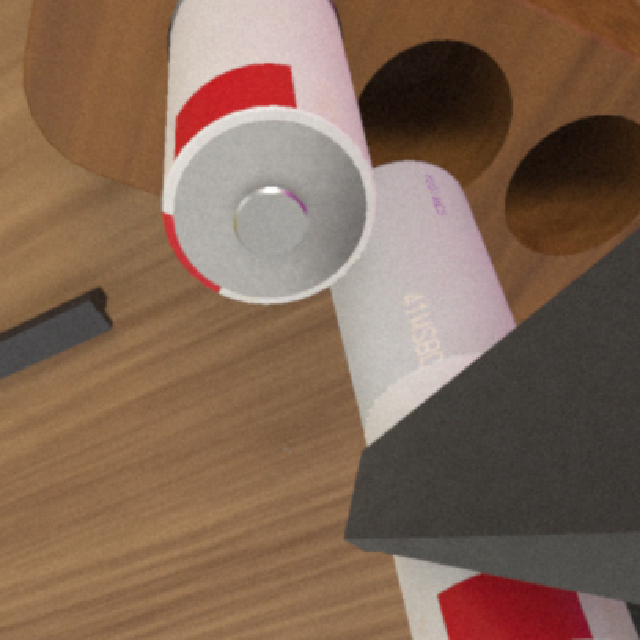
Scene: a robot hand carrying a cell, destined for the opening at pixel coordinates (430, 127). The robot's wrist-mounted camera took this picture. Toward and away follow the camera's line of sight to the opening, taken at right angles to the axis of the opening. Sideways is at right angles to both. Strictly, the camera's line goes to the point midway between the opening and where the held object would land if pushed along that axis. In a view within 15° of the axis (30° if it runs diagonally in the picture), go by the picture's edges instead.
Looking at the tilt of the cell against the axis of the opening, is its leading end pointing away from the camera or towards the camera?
towards
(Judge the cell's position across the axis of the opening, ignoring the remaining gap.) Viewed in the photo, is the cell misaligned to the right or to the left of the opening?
Left
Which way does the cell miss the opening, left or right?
left
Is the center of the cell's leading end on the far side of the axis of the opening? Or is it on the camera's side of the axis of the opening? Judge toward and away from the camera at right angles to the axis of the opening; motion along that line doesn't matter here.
far side
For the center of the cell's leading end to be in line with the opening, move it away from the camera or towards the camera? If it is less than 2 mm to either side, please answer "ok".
towards
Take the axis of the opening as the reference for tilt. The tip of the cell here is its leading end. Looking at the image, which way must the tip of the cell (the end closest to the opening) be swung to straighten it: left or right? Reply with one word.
right
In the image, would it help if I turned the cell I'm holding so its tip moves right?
Yes
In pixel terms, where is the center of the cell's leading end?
(392, 227)
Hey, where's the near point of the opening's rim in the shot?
(410, 47)
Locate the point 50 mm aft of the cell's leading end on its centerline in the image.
(483, 520)
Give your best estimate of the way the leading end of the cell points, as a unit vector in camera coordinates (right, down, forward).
[-0.13, -0.84, 0.53]
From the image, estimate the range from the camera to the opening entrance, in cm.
12.6 cm
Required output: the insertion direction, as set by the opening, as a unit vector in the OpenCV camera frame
[-0.06, -0.80, 0.60]
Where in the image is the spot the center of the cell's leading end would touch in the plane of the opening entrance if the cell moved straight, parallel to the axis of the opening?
(388, 208)
